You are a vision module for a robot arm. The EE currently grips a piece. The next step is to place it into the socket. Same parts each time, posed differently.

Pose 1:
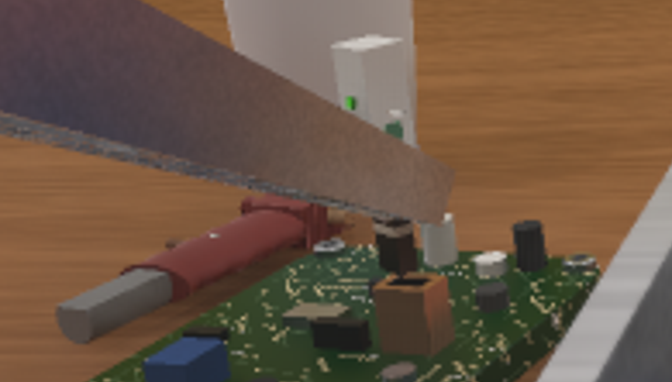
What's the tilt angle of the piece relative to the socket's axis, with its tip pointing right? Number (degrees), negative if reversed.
0
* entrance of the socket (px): (409, 281)

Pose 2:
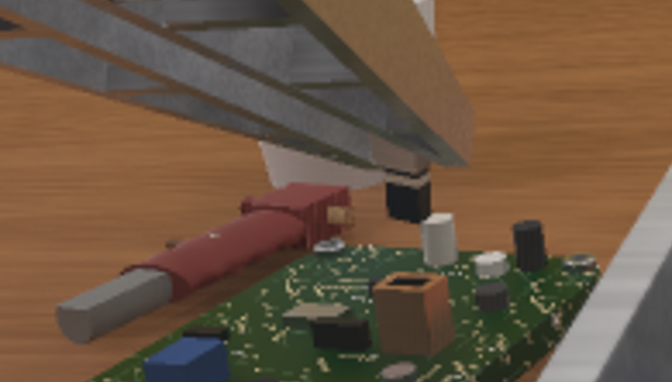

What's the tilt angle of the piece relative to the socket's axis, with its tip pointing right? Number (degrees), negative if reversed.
-4
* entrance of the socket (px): (409, 281)

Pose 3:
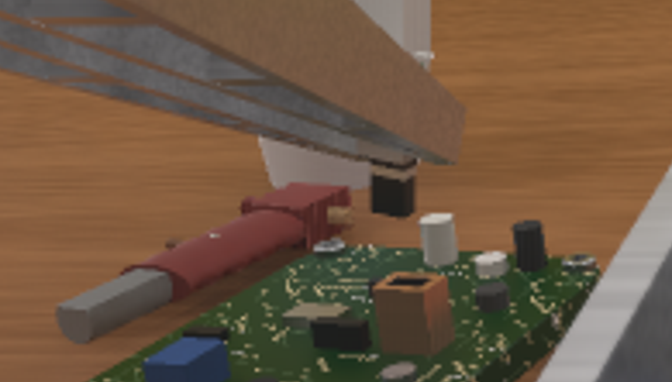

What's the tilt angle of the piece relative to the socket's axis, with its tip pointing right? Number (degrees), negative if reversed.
-8
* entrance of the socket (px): (409, 281)

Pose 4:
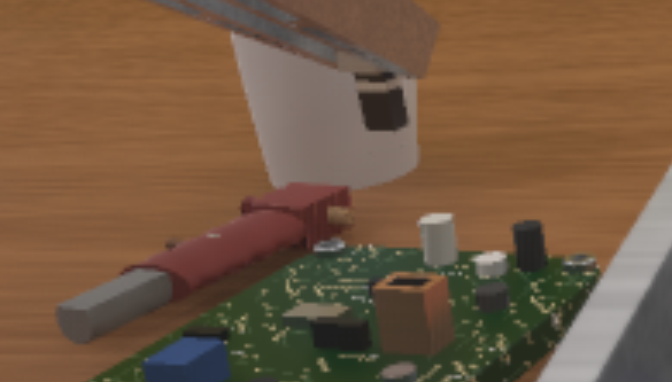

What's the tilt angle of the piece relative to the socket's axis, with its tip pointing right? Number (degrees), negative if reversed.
3
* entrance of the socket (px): (409, 281)

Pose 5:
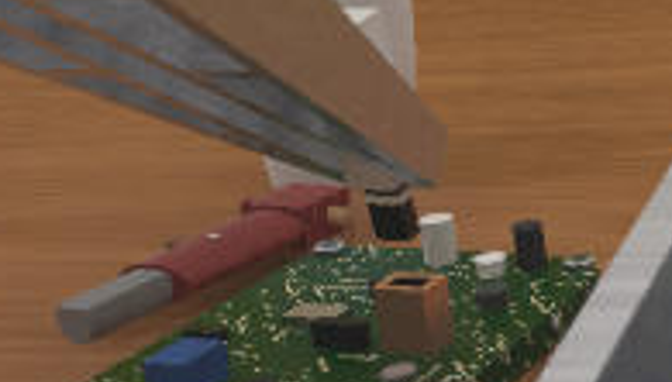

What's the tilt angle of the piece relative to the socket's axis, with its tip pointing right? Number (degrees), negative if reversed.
5
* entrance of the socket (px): (409, 281)

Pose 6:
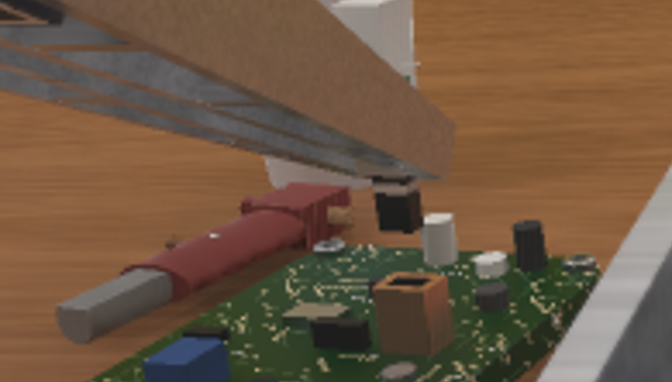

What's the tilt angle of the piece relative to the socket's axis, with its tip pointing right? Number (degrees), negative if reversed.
0
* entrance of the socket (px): (409, 281)
